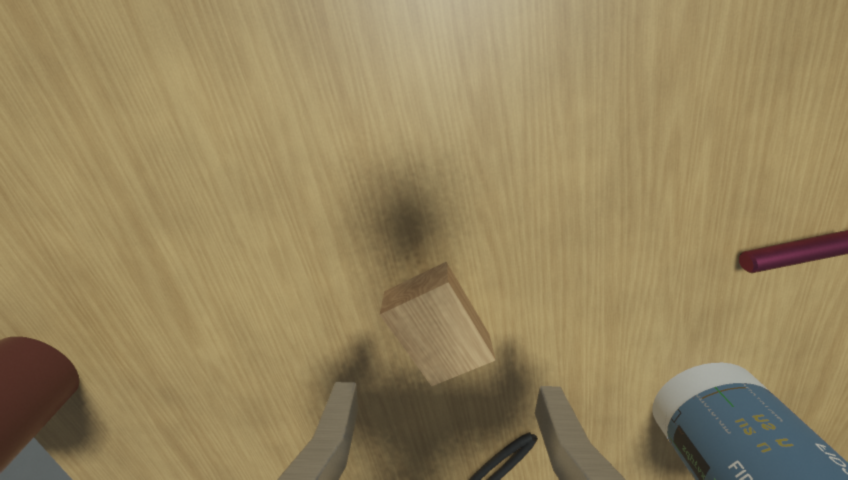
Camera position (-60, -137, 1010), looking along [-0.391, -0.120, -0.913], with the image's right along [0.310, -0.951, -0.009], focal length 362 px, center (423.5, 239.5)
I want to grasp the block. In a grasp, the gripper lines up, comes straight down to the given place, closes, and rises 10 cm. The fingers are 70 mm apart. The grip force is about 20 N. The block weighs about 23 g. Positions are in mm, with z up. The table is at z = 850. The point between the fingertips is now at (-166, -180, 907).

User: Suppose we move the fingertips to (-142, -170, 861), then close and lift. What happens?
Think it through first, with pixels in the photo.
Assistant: Open fingertips: (364, 278) and (511, 281)
Their height above the table: 11 mm
Way in: clear.
The fingers overlap it by 9 mm from their tips.
They meet a corner or a slope.
That's too steep for friction to hold.
Answer: It slips out as the fingers close.
